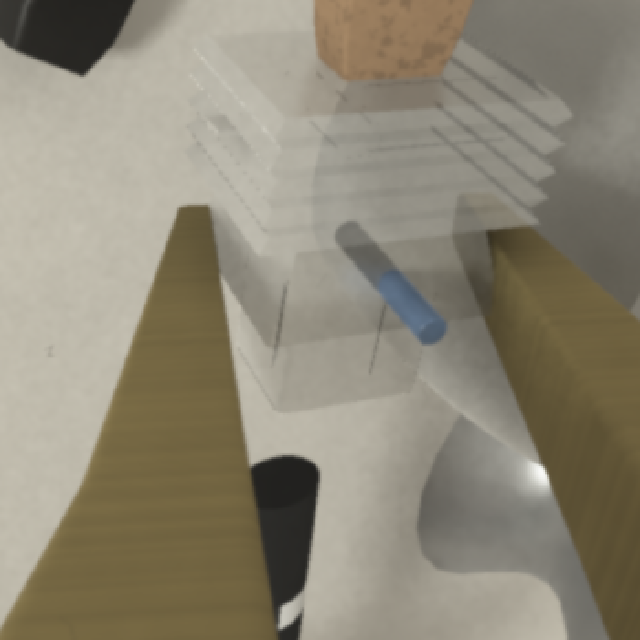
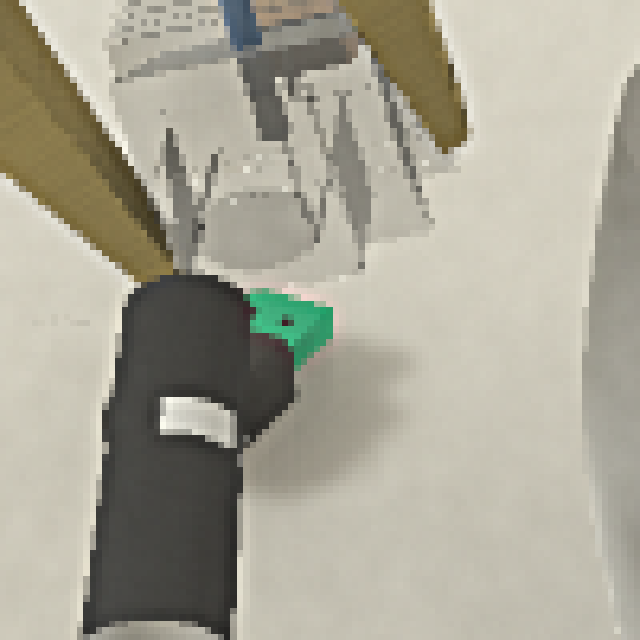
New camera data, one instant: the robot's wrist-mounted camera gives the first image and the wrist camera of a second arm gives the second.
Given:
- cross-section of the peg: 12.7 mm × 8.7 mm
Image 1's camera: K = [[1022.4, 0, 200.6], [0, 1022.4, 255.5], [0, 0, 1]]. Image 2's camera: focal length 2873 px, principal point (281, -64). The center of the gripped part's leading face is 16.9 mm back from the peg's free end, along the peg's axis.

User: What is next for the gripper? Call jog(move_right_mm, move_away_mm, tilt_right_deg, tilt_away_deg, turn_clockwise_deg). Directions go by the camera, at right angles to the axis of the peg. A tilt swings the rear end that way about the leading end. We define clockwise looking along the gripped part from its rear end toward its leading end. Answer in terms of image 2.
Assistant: jog(-6.5, -0.3, -4, 0, -12)
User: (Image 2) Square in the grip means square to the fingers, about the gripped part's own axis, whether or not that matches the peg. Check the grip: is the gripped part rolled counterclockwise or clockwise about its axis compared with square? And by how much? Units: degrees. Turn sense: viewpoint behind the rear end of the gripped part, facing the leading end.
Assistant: 16° counterclockwise
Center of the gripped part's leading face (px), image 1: (322, 367)
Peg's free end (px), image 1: (278, 481)
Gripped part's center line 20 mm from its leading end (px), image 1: (346, 237)
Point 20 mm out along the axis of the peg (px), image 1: (289, 370)
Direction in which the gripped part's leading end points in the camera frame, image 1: [-0.08, 0.84, 0.53]
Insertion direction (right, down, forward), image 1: [-0.02, 0.82, 0.57]
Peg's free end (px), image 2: (187, 310)
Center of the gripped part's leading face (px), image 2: (257, 229)
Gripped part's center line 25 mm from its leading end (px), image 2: (280, 115)
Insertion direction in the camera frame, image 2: [-0.02, 0.42, -0.91]
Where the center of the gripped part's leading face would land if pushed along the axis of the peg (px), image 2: (252, 317)
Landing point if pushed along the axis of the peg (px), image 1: (311, 459)
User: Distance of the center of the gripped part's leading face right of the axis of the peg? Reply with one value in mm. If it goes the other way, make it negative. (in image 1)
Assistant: 4.2
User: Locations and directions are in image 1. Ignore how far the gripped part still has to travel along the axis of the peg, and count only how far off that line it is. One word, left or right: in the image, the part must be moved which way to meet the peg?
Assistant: left
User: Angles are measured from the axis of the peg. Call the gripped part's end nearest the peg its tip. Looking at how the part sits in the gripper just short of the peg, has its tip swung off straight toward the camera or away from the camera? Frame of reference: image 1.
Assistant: Its tip has swung 3° toward the camera.
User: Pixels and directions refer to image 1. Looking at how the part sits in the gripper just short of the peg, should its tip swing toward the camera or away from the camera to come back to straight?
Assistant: Its tip should swing 3° away from the camera.
